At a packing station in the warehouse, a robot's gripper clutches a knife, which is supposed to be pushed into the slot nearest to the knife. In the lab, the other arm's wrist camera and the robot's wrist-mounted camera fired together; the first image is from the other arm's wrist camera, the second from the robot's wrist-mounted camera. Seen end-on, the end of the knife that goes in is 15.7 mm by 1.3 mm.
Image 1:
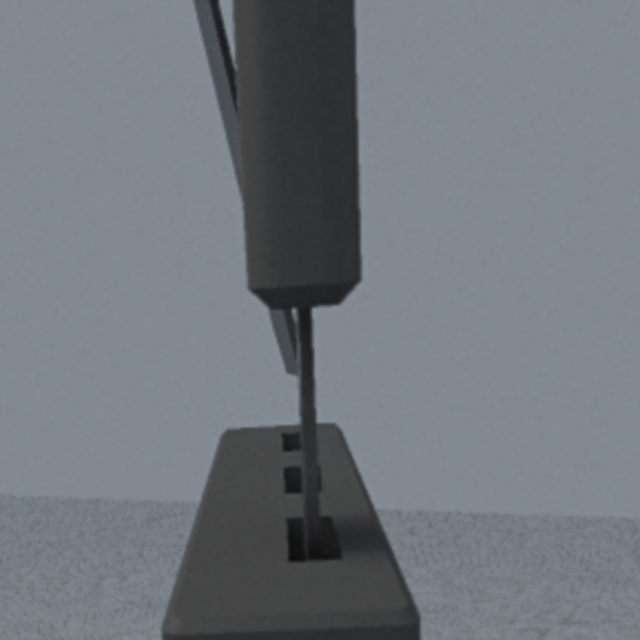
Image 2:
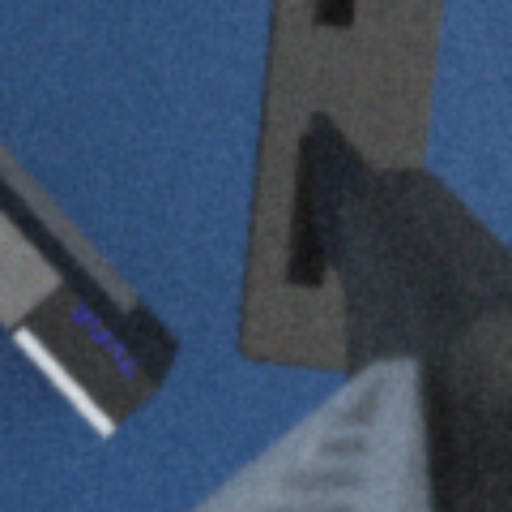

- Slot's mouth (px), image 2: (311, 211)
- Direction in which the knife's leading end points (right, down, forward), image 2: [-0.12, -0.24, 0.96]
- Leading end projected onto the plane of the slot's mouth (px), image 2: (319, 152)
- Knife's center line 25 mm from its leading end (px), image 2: (344, 210)
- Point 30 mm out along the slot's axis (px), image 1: (289, 245)
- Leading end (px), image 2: (313, 166)
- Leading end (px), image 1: (295, 374)
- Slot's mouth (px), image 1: (298, 441)
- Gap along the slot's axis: 11 mm
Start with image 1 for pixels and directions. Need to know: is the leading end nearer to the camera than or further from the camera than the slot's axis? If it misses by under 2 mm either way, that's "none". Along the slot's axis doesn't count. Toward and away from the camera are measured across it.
Nearer
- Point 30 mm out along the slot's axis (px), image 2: (295, 257)
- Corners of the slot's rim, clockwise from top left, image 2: (299, 131), (340, 136), (323, 289), (283, 284)
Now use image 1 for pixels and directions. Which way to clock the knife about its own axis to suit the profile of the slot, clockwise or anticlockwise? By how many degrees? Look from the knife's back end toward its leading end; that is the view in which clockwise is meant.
8° clockwise
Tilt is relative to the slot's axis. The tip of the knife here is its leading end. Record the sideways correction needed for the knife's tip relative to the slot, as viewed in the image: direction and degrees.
Left, 11°
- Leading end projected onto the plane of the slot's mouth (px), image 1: (298, 448)
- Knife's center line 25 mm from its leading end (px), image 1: (254, 206)
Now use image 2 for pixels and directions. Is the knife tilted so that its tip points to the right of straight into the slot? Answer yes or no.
no
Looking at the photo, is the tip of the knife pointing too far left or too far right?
It's pointing too far left.
